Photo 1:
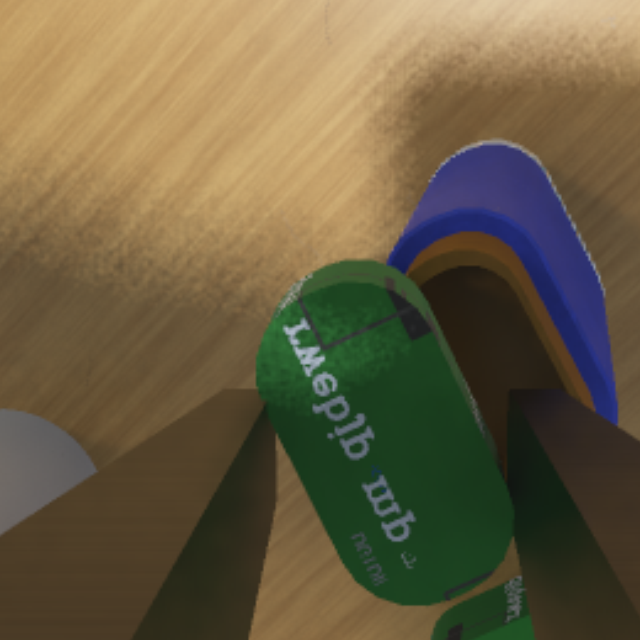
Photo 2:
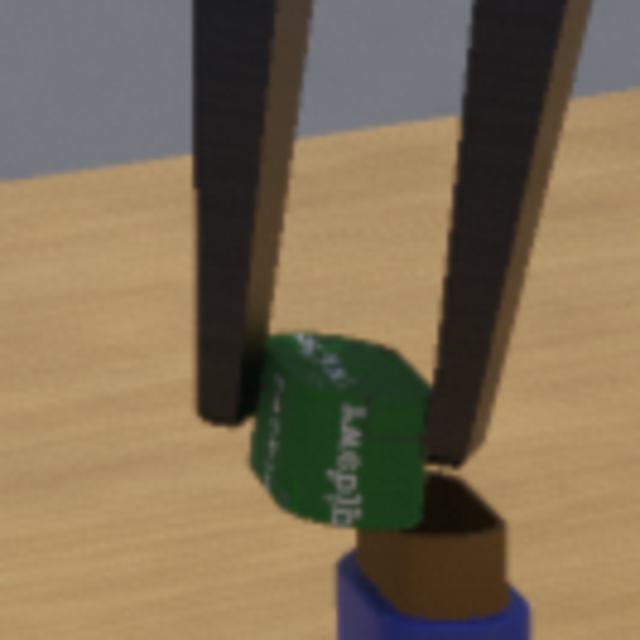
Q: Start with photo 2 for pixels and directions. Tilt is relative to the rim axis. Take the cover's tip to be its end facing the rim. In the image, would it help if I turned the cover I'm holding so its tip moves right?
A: Yes
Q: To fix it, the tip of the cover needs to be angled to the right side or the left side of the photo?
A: It needs to be angled to the right side.
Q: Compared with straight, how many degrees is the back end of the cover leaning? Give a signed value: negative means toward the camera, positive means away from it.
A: +3°
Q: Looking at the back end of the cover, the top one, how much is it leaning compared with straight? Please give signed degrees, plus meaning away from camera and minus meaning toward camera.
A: +3°
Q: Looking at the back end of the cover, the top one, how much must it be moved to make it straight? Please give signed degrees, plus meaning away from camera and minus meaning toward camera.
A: -3°
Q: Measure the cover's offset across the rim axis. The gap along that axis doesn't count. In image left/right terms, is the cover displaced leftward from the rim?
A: Yes
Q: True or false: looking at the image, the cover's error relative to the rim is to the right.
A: False
